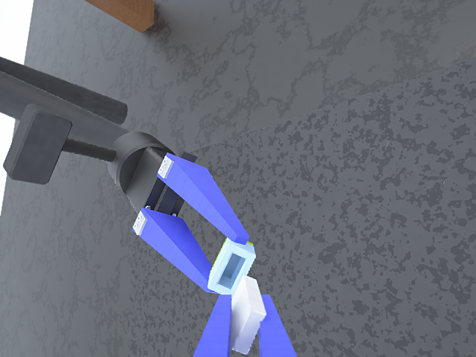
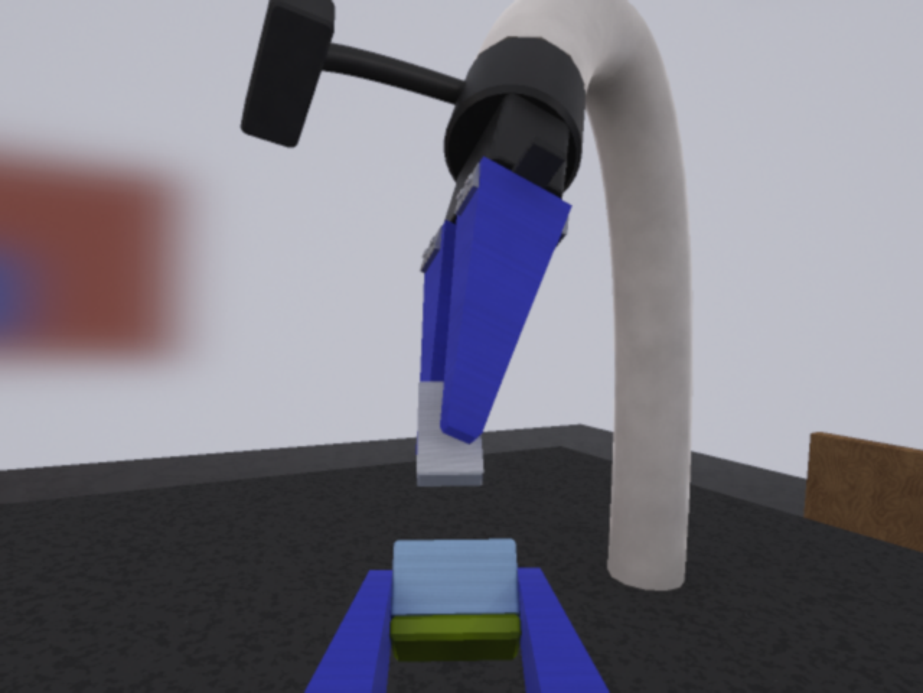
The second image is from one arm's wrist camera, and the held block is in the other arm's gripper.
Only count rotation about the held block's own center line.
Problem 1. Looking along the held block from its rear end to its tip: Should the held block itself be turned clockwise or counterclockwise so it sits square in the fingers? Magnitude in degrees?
Counterclockwise, 25°
